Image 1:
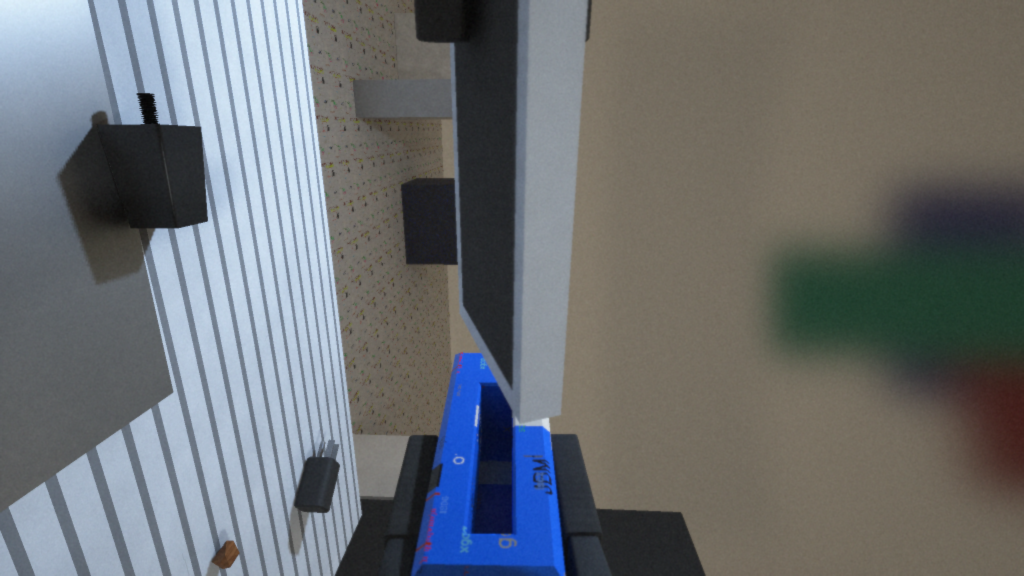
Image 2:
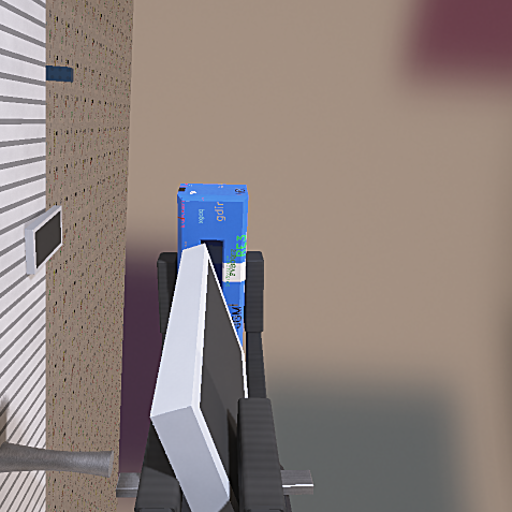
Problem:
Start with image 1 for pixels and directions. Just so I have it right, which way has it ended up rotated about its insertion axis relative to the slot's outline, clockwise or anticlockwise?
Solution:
Anticlockwise

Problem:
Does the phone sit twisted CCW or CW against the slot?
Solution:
It sits twisted 19.3° CCW.

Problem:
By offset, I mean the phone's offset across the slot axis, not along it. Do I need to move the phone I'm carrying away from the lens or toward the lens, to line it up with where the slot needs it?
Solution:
I need to move it toward the lens.

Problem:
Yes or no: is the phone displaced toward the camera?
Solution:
No

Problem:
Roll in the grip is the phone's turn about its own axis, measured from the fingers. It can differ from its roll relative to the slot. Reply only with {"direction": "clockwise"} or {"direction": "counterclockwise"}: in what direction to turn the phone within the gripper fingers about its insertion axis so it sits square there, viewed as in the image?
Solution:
{"direction": "clockwise"}

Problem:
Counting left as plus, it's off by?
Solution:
-2.0 mm

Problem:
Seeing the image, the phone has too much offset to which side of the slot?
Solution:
The right

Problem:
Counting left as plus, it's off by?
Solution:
-2.0 mm
